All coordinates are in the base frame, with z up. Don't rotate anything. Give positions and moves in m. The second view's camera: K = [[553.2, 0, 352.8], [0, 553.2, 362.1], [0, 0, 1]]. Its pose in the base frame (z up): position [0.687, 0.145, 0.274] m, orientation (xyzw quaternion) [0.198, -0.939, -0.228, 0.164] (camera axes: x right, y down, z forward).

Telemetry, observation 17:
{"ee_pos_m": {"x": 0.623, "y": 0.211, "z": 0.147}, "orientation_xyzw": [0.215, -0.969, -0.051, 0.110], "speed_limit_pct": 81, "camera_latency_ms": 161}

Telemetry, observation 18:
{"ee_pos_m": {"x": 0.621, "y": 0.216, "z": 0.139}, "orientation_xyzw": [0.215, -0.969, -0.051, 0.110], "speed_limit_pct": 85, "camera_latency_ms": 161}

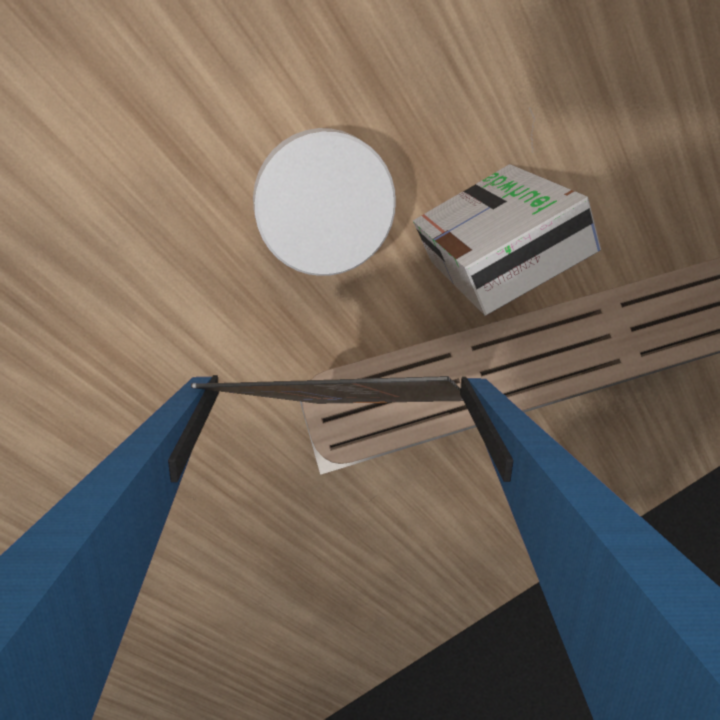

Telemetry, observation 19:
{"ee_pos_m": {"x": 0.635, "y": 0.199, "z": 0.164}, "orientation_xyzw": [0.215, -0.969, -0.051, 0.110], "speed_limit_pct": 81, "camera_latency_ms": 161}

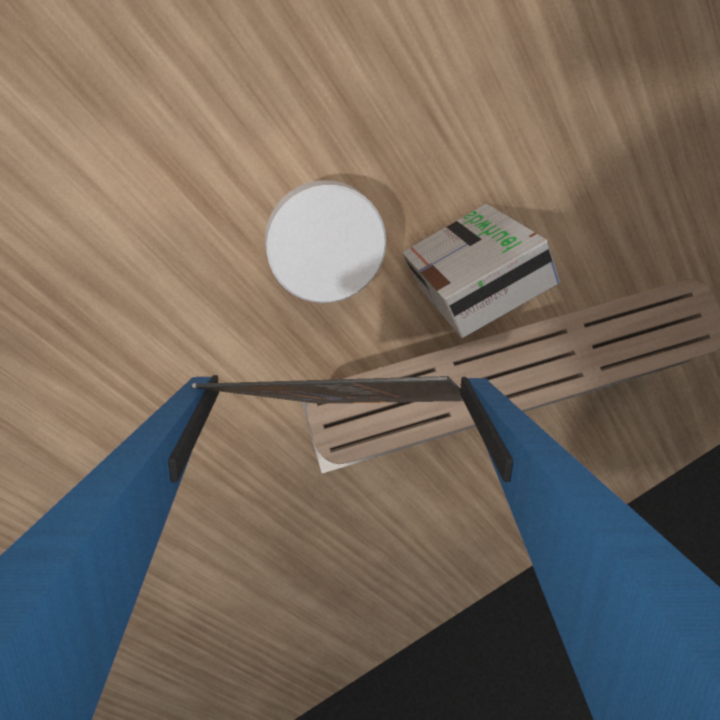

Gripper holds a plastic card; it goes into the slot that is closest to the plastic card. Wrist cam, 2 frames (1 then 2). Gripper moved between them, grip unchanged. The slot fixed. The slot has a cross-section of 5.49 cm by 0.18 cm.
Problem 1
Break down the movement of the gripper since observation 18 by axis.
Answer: {"x": 0.014, "y": -0.017, "z": 0.025}
